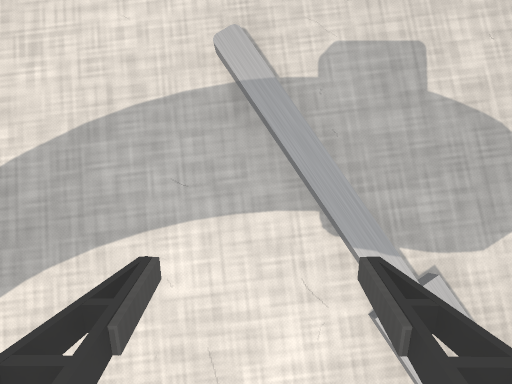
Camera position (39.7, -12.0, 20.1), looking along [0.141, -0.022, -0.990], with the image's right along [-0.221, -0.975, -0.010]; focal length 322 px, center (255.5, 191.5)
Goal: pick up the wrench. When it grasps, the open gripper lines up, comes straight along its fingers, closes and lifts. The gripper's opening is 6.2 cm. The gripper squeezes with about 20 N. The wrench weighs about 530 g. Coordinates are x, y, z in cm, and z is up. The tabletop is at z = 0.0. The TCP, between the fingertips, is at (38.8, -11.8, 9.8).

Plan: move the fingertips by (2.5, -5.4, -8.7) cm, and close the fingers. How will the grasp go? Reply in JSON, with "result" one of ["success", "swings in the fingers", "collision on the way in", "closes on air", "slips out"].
{"result": "slips out"}

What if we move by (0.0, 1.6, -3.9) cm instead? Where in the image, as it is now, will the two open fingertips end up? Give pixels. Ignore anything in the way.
(152, 267) and (295, 267)

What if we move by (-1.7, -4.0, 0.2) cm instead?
(297, 295) and (503, 296)

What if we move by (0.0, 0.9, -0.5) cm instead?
(139, 272) and (327, 272)

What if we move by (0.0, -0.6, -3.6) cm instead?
(199, 256) and (345, 256)

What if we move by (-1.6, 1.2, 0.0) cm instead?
(130, 328) and (332, 328)

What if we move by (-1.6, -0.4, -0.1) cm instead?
(182, 315) and (381, 315)

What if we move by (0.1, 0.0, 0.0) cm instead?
(160, 264) and (357, 265)

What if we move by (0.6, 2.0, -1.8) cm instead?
(121, 259) and (287, 259)
